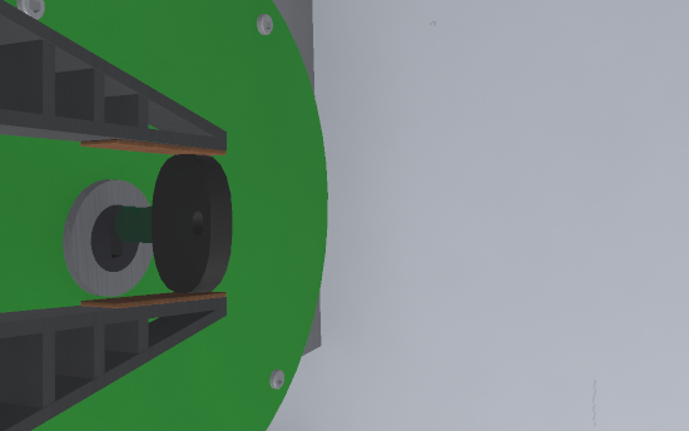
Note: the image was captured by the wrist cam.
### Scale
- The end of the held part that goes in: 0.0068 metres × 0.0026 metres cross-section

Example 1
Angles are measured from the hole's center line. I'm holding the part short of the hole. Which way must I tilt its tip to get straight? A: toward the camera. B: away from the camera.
A

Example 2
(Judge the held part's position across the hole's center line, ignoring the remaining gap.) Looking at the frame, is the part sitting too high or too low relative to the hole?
Too high

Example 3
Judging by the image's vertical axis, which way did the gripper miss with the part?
Up

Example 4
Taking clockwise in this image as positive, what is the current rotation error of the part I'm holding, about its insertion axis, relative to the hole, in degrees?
+8.0°

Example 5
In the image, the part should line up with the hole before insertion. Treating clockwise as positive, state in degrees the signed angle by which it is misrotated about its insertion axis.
+8.0°
